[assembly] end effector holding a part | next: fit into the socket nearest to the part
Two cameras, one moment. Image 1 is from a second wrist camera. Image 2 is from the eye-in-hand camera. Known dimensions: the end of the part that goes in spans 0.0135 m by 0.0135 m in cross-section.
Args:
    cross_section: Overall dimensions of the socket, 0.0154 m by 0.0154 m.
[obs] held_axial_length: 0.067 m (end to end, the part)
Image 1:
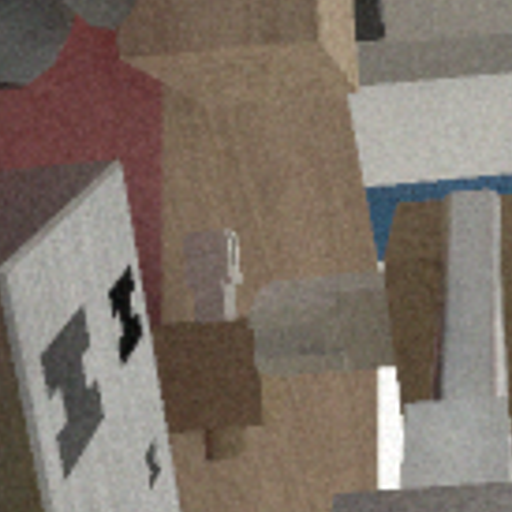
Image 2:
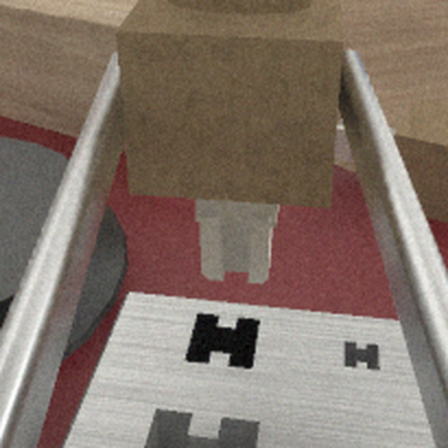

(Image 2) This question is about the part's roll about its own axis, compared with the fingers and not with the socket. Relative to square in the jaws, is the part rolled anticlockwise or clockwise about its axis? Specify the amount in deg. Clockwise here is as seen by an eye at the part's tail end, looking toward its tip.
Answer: 7° clockwise
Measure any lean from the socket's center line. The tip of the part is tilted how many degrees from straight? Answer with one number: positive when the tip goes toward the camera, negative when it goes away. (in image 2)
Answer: -2°
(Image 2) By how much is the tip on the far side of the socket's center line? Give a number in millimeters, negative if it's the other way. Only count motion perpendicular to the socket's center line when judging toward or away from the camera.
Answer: -4
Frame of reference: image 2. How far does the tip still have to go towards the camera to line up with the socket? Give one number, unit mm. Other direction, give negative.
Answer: -4
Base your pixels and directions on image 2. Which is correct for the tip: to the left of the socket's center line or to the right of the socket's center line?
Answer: right
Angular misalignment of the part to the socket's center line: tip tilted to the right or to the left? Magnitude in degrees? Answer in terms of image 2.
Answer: 0°
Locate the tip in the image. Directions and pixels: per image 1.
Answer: (257, 328)
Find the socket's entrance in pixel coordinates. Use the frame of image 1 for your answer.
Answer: (126, 314)
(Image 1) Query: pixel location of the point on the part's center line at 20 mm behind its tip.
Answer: (362, 320)
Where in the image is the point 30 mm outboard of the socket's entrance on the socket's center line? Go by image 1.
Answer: (283, 300)
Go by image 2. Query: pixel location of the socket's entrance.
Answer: (223, 339)
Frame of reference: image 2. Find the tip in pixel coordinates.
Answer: (238, 263)
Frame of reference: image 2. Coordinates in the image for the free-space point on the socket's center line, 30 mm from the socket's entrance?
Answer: (223, 232)
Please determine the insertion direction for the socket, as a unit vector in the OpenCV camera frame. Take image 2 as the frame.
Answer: [-0.01, 0.91, 0.42]
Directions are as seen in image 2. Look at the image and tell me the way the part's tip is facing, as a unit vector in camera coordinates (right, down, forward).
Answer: [0.00, 0.89, 0.45]
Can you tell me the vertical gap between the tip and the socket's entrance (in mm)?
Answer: 25
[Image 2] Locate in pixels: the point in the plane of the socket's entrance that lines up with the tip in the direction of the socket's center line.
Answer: (237, 353)
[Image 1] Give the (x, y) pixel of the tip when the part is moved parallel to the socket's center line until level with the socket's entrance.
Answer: (124, 340)
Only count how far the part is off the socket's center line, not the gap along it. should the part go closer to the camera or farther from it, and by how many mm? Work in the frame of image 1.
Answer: farther from the camera, 2 mm
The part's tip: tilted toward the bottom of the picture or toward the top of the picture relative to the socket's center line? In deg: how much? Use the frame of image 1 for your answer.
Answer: 1° up
